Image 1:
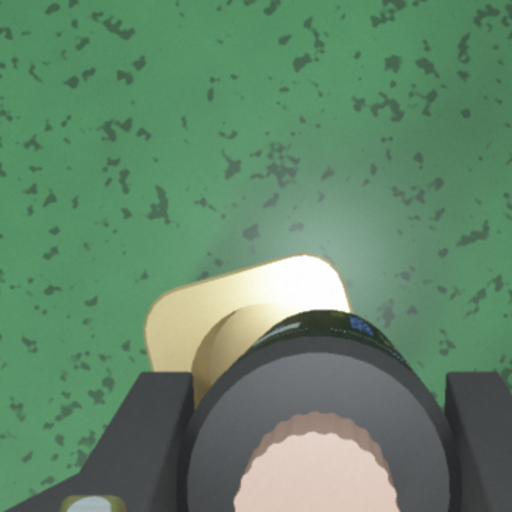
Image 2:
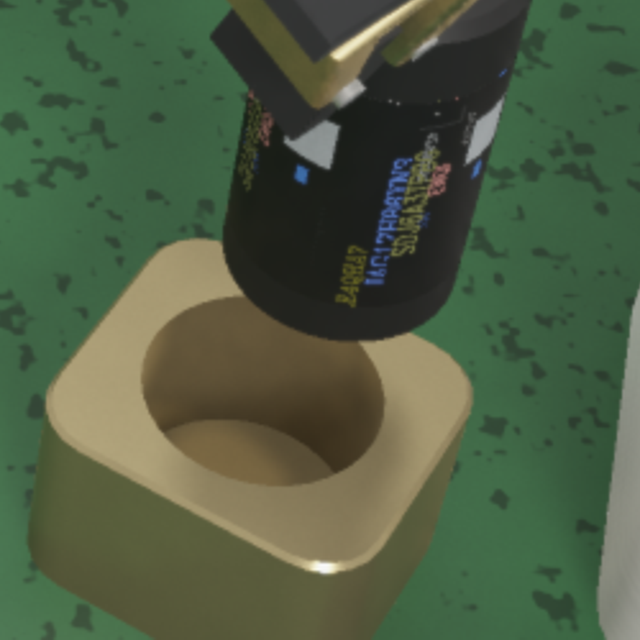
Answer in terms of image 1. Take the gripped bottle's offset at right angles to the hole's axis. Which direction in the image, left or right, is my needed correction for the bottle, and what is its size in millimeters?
Left, 14 mm

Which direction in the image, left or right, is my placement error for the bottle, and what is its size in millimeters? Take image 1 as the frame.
Right, 14 mm

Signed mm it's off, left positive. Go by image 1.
-14 mm

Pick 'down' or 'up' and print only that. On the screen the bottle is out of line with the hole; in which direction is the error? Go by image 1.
up
